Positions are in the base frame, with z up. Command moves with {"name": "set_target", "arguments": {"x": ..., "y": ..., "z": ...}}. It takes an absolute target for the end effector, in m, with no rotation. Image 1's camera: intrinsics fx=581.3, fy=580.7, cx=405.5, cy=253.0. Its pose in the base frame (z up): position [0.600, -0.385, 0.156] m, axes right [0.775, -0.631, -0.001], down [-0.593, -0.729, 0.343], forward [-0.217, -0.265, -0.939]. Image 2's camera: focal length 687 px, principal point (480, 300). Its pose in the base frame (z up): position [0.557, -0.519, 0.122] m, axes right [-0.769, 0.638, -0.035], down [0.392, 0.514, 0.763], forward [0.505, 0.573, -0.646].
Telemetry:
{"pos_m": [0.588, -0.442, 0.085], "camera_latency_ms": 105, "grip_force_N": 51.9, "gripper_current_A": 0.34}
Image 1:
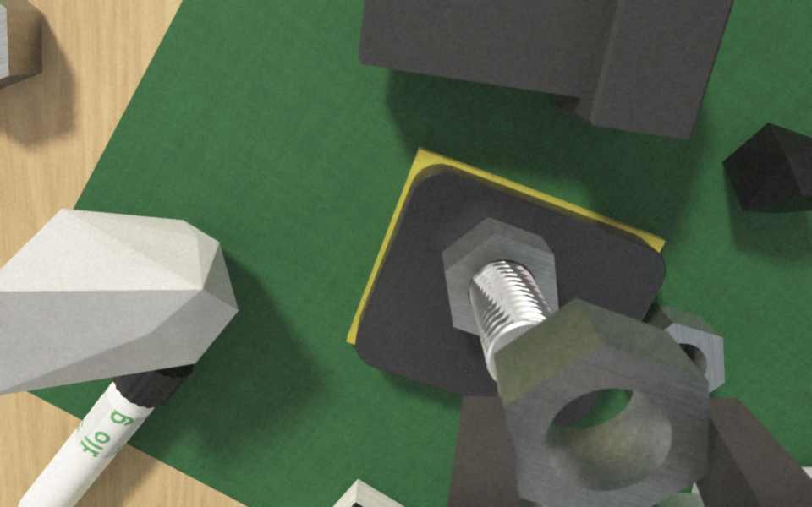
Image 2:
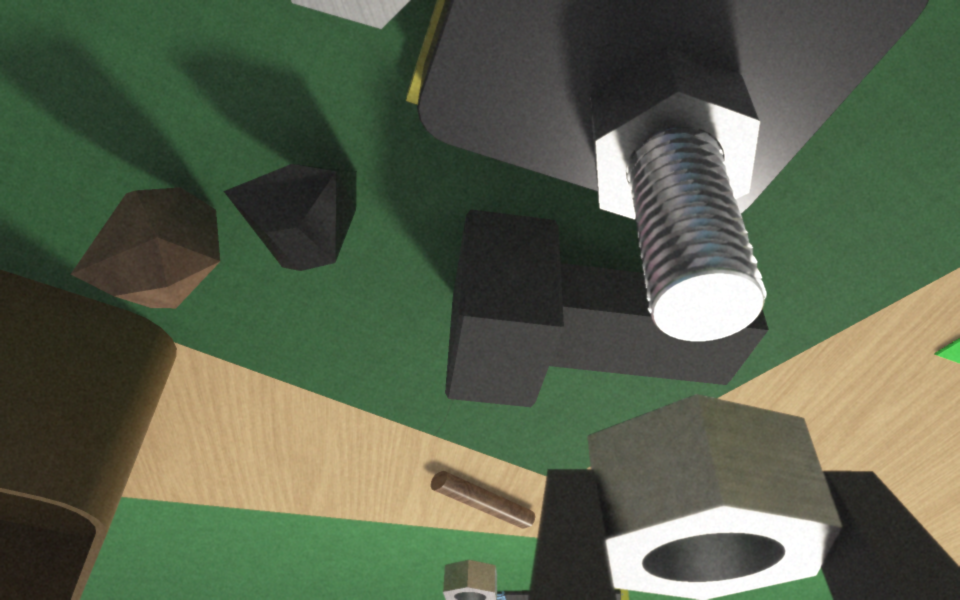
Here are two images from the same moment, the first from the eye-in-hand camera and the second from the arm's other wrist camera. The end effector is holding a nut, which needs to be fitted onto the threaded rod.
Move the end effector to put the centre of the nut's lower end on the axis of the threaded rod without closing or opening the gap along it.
{"name": "set_target", "arguments": {"x": 0.581, "y": -0.445, "z": 0.085}}

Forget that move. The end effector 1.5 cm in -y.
{"name": "set_target", "arguments": {"x": 0.588, "y": -0.457, "z": 0.085}}
